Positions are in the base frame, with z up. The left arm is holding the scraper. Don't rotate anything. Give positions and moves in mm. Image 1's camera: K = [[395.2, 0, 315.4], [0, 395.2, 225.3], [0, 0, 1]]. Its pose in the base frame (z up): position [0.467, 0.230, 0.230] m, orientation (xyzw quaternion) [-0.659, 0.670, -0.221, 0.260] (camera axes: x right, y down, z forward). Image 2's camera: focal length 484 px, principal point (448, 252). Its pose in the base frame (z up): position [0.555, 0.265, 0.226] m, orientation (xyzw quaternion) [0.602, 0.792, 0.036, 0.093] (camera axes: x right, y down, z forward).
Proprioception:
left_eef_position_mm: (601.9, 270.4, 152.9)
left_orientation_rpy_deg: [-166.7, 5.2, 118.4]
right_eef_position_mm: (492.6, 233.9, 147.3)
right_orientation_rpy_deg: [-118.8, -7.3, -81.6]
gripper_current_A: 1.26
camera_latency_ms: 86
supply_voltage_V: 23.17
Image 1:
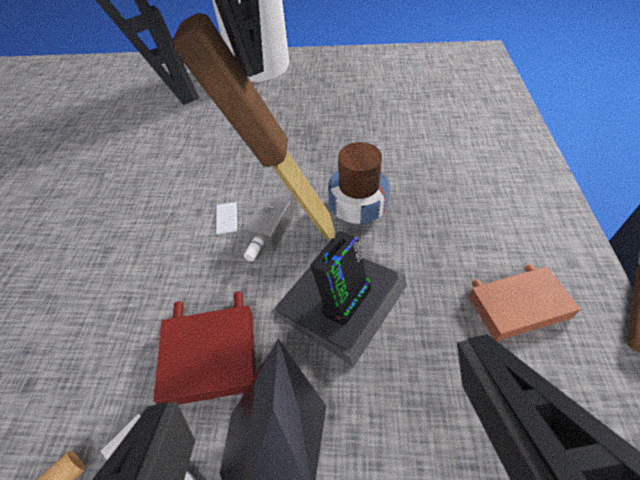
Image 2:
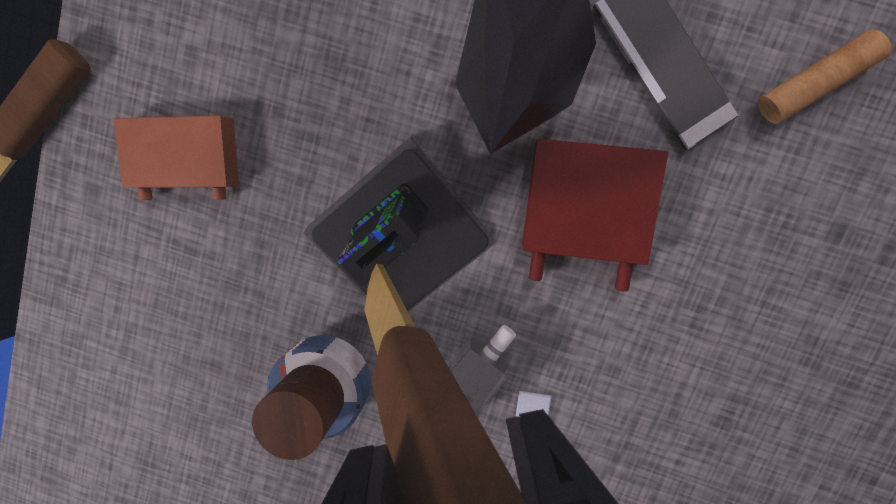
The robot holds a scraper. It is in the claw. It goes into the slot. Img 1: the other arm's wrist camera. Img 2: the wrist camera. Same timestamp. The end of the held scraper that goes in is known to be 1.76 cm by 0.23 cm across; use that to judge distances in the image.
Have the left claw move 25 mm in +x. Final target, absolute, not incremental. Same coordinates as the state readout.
(626.9, 270.4, 152.9)
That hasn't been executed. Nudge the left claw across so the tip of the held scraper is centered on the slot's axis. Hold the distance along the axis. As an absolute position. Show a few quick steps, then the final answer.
Now at (601.9, 270.4, 152.9)
Move by (-11.9, -0.1, 1.3)
x: 601.9 - 11.9 = 590.0
y: 270.4 - 0.1 = 270.3
z: 152.9 + 1.3 = 154.2
So: (590.0, 270.3, 154.2)
